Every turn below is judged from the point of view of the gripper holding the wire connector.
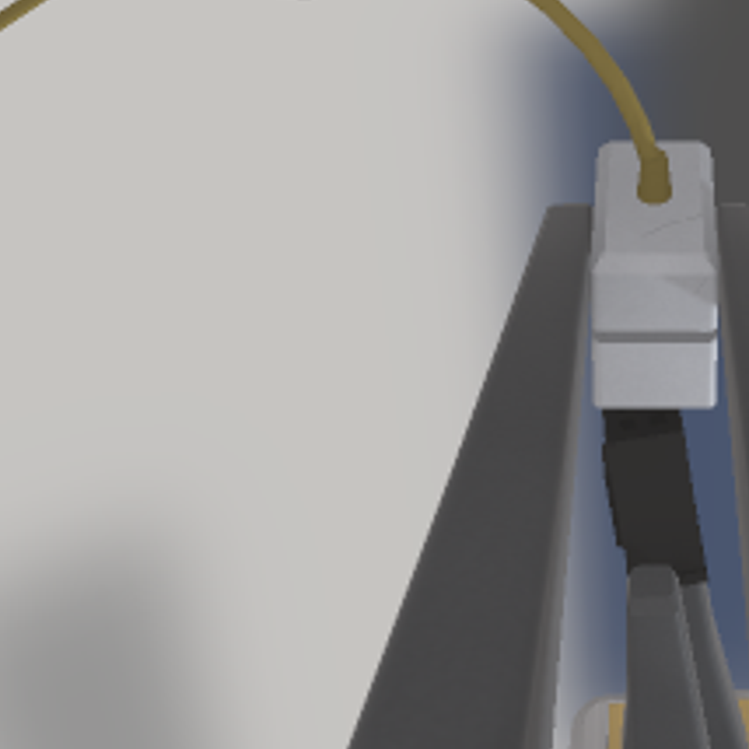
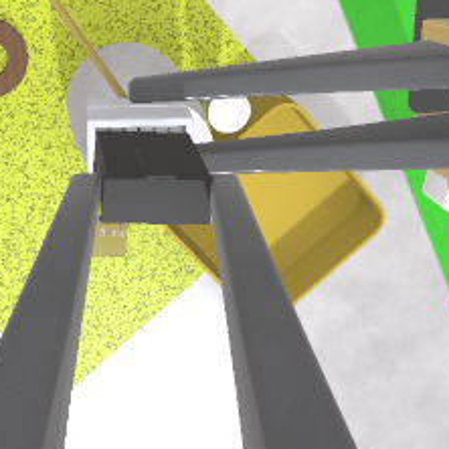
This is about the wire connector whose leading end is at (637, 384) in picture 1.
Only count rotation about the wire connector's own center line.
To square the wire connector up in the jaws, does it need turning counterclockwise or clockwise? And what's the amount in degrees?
counterclockwise, 7 deg
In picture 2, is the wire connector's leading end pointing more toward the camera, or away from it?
away
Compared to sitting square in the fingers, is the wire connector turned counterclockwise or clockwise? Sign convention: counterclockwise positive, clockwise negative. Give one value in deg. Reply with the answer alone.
-7
